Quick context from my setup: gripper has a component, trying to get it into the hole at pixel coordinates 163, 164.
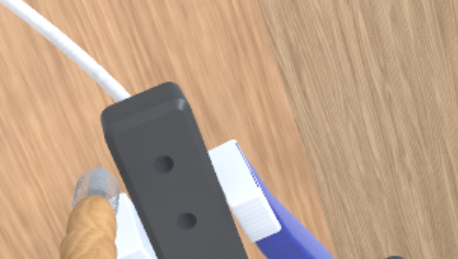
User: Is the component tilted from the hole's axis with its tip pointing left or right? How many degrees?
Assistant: Right, 8 deg
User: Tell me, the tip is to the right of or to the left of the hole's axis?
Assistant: Left
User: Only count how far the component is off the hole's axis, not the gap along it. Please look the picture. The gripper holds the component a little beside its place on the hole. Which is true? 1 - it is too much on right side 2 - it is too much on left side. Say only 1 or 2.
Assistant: 2
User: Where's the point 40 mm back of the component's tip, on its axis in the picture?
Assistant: (88, 248)
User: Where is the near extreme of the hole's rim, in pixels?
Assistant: (161, 155)
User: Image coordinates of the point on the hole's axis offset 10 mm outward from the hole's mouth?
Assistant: (169, 180)
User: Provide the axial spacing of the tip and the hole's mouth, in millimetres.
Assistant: 0.8 mm
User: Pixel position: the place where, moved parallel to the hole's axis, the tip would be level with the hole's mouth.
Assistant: (99, 173)
